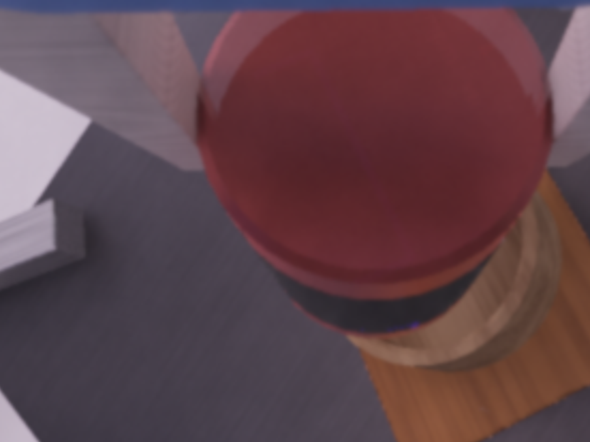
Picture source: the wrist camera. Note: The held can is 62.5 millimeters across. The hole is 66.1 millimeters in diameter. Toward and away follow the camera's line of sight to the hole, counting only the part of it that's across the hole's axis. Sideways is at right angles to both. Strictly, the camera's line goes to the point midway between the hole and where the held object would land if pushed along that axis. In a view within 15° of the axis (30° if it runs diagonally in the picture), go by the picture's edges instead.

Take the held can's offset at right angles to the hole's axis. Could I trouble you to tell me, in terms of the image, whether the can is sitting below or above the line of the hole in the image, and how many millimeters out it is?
Below, 2.0 mm
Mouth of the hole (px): (418, 241)
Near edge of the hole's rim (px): (508, 288)
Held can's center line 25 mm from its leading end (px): (375, 204)
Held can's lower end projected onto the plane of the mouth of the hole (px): (416, 248)
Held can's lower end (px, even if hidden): (375, 226)
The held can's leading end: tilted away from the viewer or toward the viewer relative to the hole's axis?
Away
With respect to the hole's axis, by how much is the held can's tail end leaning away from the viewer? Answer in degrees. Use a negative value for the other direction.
-22
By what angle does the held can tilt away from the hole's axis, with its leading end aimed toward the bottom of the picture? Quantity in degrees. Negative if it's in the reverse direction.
12
